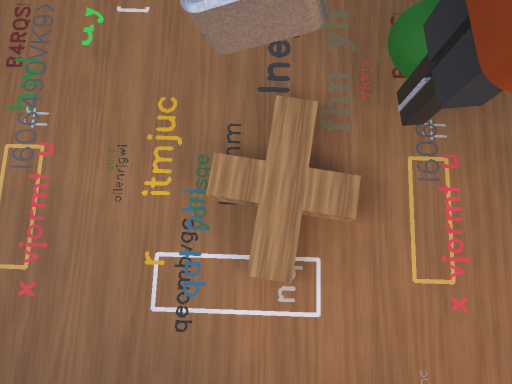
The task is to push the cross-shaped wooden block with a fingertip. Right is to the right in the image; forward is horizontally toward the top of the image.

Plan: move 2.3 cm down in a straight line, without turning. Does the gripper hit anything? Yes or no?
Yes
